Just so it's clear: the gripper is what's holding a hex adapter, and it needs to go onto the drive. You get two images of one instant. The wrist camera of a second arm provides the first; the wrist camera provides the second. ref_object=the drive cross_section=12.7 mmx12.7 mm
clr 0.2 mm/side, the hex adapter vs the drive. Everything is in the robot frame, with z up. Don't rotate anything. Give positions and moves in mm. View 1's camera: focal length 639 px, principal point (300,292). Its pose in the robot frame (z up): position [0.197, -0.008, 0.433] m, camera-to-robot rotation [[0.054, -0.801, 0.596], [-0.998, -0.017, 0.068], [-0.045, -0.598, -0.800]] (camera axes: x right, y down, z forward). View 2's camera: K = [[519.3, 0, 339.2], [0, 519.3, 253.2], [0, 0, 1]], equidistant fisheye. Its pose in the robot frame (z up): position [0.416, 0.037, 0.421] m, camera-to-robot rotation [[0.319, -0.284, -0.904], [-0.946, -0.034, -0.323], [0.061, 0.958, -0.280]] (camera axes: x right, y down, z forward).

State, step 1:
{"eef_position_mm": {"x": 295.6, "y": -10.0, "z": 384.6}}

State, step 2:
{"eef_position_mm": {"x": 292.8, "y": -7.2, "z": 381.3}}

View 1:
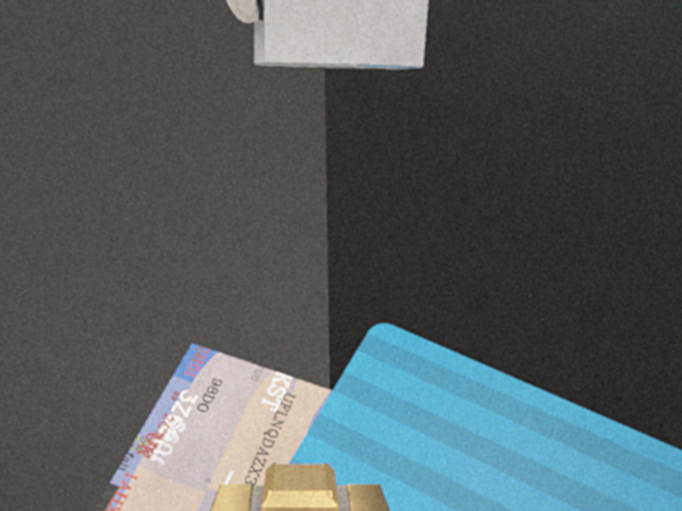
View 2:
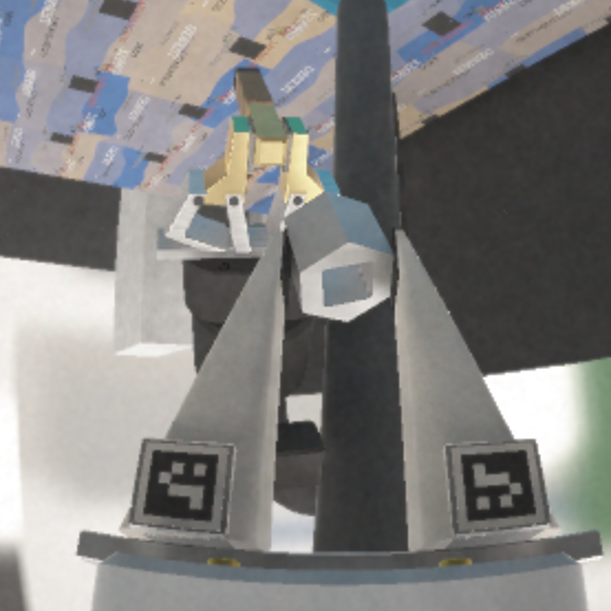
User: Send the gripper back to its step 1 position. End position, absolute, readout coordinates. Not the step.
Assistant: {"x": 295.6, "y": -10.0, "z": 384.6}
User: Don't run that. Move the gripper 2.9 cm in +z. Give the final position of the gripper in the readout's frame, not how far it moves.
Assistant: {"x": 292.8, "y": -7.2, "z": 410.3}
